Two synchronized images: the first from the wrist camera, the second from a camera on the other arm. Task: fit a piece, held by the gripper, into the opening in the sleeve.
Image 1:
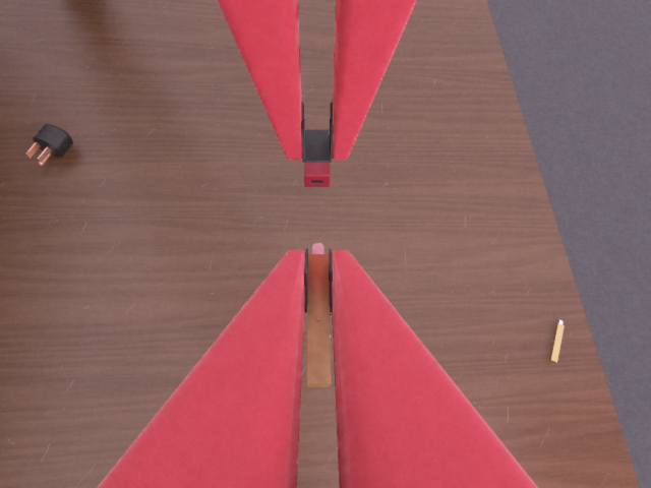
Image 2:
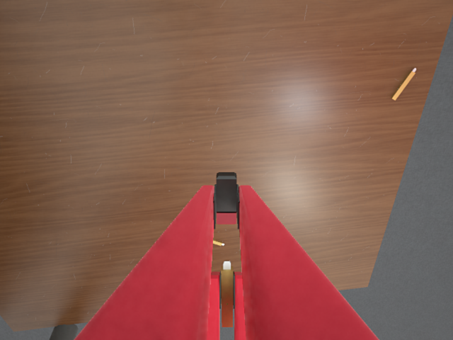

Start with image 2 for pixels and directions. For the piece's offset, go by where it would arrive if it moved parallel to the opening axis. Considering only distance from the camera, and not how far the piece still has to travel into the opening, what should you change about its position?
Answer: Move it closer to the camera
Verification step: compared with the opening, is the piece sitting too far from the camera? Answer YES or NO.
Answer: YES
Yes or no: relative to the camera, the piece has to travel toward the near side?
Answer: Yes
